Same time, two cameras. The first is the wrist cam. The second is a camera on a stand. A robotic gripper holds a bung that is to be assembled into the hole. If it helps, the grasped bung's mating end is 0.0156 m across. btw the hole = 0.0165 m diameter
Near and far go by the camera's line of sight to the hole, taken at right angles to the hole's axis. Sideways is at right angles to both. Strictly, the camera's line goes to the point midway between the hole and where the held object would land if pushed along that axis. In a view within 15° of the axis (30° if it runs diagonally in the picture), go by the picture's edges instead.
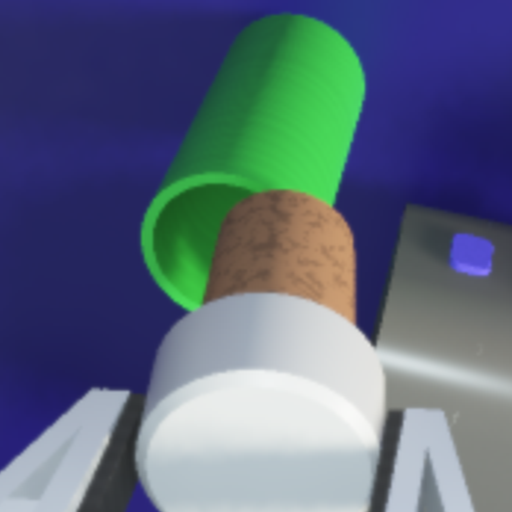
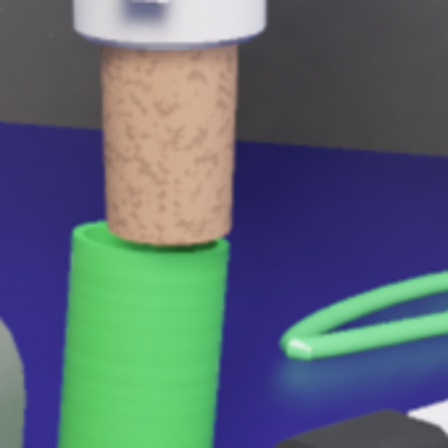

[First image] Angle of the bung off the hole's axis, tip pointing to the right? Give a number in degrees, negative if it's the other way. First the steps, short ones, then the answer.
Tip at (286, 247)
30 mm back along its center line: (265, 425)
If it were straight, that would be at (233, 408)
The difference has a component of 36.7 px to the right
At about 11.07 px/mm, that's 36.7 / 11.07 = 3.3 mm
Its tail end leans asin(3.3 / 30) = 6° that way, so its tip points to the left
=> -6

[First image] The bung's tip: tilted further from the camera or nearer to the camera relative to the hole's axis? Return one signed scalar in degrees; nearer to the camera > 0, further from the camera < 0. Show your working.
Tip at (286, 247)
30 mm back along its center line: (265, 425)
If it were straight, that would be at (233, 408)
The difference has a component of 7.1 px further from the camera
At about 8.6 px/mm, that's 7.1 / 8.6 = 0.8 mm
Its tail end leans asin(0.8 / 30) = 2° that way, so its tip points nearer to the camera
=> +2

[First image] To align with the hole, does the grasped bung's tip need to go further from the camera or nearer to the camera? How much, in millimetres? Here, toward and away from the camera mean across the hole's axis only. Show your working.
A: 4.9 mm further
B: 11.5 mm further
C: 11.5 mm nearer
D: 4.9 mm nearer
The first image: tip at (286, 247), hole at (228, 250)
The second image: tip at (168, 226), hole at (150, 238)
Let g be the gap along the axis, d the offset away from the first image's camera, and s the offset to the right in the first image
s ≈ 5.7 mm
In the first image it looks -2.7 mm out along the axis: 0.53 g + 0.85 d - 0.03 s = -2.7
In the second image it looks 1.5 mm out along the axis: 0.98 g + 0.09 d - 0.18 s = 1.5
Solving: g = 3.0 mm, d = -4.9 mm
=> A
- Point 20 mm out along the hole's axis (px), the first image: (189, 349)
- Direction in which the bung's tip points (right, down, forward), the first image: [-0.10, -0.65, 0.76]
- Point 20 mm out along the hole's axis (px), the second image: (162, 76)
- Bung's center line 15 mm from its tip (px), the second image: (168, 102)
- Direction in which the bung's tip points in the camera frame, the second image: [0.02, 0.98, 0.21]
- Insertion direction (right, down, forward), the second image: [-0.06, 0.99, 0.14]
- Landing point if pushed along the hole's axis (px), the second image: (166, 251)
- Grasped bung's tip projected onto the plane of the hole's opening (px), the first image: (290, 233)
